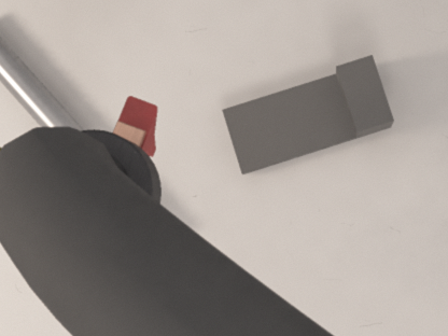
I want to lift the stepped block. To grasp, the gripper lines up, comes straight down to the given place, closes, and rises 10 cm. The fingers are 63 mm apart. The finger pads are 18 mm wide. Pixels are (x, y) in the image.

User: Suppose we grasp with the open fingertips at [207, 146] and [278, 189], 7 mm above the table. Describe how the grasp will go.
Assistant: It slips out as the fingers close.
